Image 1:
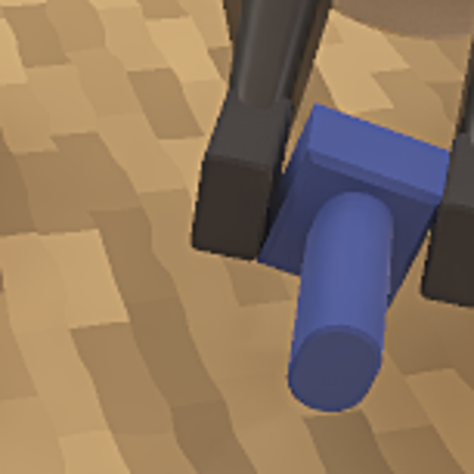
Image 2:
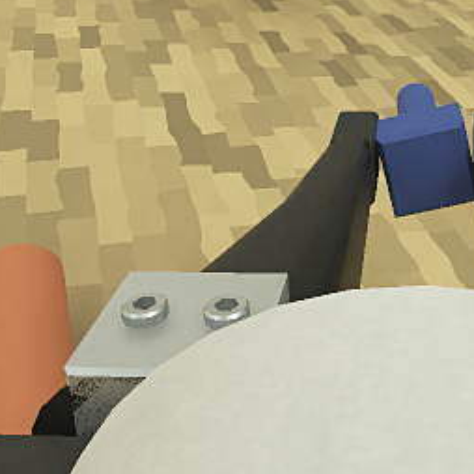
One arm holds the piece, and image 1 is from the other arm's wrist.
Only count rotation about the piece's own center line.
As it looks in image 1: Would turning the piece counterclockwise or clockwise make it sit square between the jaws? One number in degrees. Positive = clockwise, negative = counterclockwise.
-11.9
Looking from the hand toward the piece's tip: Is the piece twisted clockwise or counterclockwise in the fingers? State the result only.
Counterclockwise
